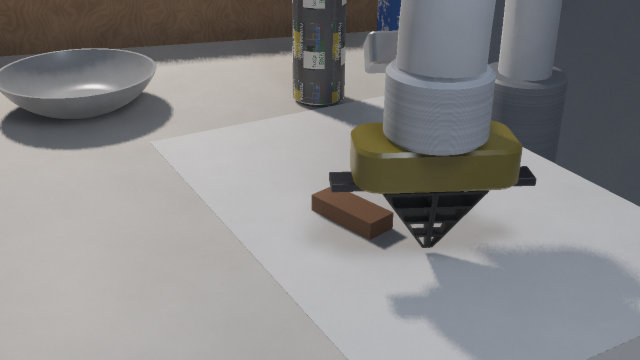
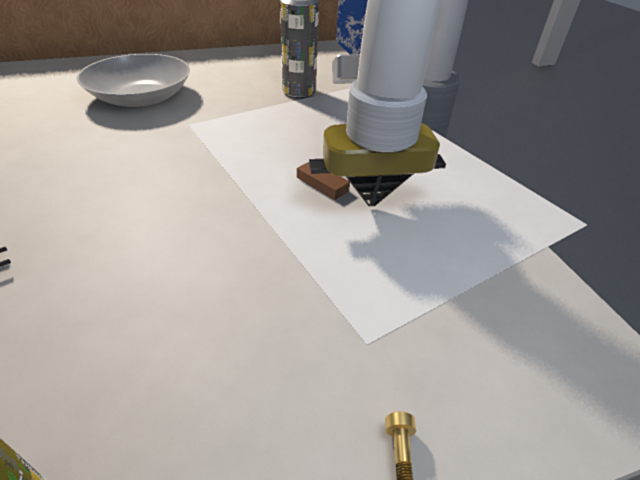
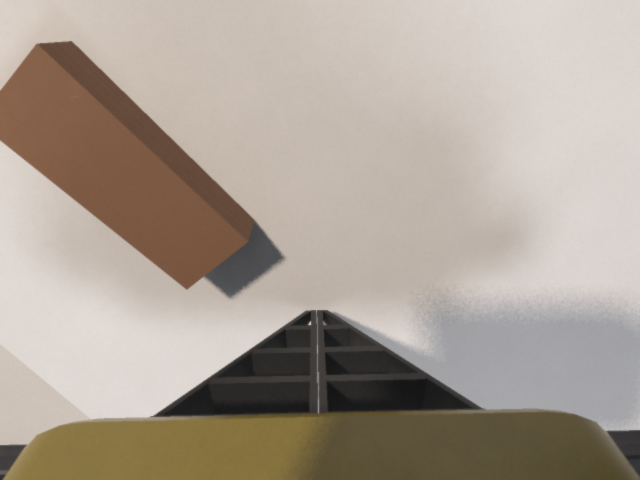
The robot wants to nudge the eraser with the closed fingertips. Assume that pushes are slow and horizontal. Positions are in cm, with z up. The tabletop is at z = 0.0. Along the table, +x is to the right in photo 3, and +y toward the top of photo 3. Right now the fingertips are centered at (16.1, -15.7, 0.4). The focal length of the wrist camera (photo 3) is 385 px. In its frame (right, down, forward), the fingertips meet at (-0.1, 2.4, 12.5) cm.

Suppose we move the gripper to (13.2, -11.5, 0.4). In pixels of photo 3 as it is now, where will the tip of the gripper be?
(207, 192)

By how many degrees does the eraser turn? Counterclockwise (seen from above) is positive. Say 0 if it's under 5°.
9
